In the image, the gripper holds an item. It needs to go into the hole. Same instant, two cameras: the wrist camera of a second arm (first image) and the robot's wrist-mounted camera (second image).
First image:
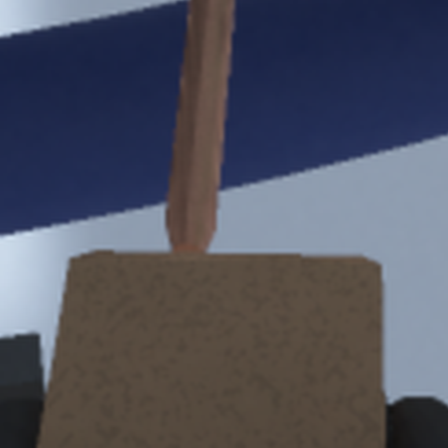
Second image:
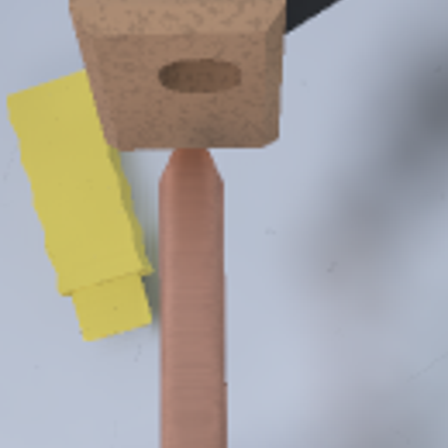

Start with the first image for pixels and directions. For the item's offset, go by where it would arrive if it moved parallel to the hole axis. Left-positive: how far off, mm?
11.1 mm
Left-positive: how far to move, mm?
-11.1 mm
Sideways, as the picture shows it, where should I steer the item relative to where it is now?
Further right
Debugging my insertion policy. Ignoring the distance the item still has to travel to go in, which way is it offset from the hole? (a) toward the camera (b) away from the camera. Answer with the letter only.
b
